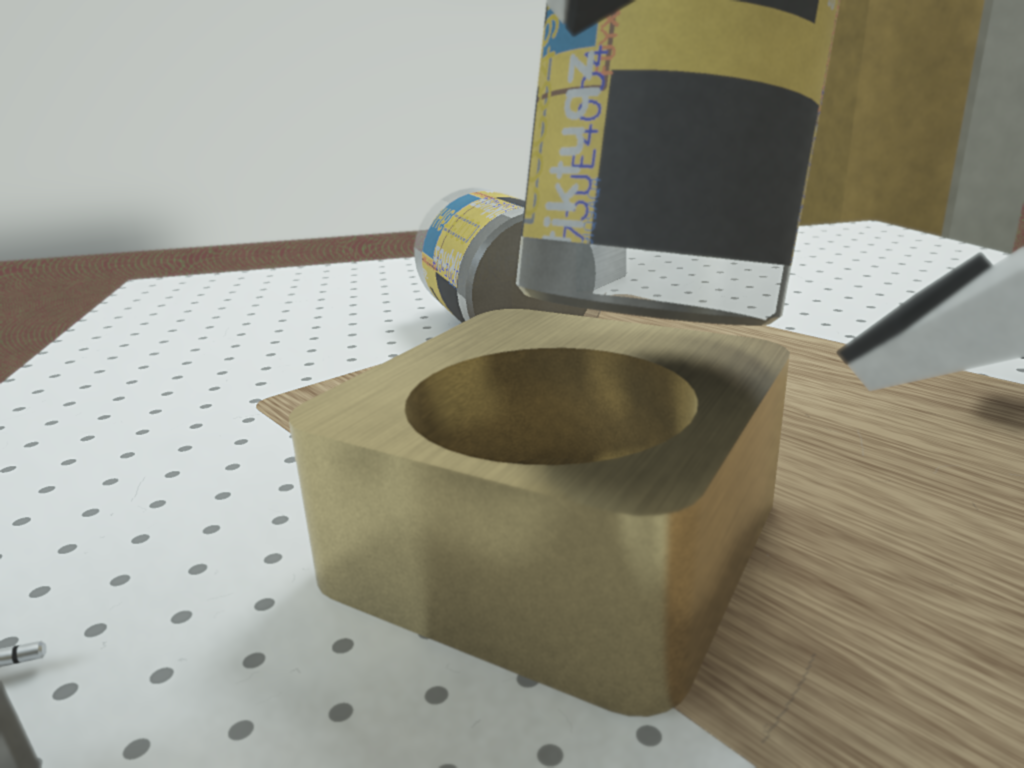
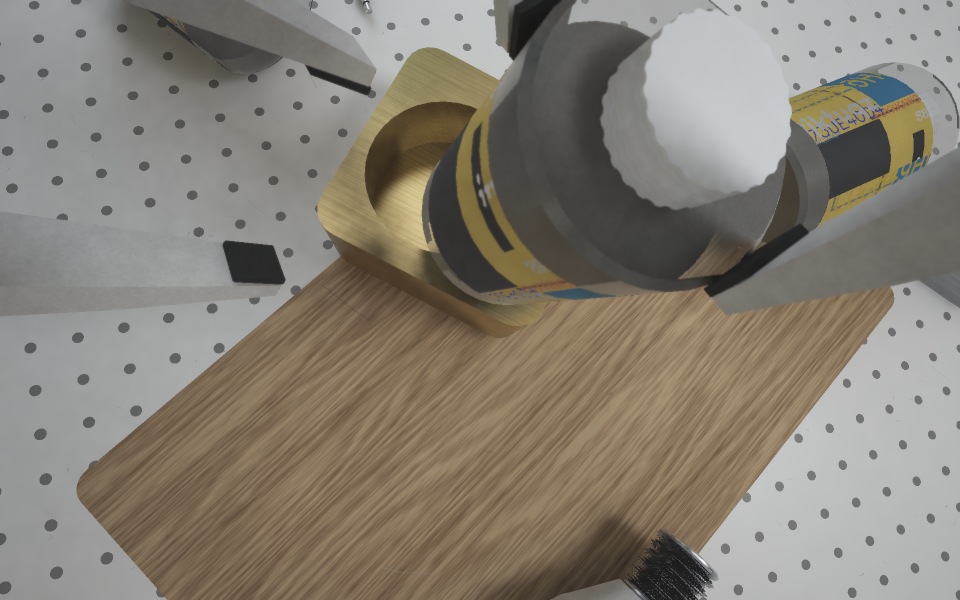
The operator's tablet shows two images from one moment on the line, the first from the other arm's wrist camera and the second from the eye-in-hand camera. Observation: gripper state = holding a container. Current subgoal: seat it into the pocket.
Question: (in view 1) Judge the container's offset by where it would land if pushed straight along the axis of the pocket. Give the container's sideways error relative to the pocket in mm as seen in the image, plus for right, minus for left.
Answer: +21.4 mm

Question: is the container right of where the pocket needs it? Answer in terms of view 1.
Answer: yes

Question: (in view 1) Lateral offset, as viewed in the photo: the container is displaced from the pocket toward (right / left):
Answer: Right

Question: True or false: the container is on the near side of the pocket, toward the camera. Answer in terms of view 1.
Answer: False

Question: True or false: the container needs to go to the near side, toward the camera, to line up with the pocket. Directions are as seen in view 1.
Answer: True

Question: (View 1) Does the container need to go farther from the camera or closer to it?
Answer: Closer to the camera, by 21.1 mm.

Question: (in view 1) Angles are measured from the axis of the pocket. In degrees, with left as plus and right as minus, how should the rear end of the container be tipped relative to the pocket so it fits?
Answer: +7.1°

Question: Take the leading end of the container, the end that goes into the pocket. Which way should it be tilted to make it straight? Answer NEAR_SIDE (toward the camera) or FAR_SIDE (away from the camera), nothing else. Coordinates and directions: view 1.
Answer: FAR_SIDE

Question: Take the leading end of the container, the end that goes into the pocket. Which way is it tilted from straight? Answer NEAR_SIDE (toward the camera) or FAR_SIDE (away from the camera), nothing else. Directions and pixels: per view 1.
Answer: NEAR_SIDE

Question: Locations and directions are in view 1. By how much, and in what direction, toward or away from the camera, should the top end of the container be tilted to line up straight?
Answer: 11.8° toward the camera
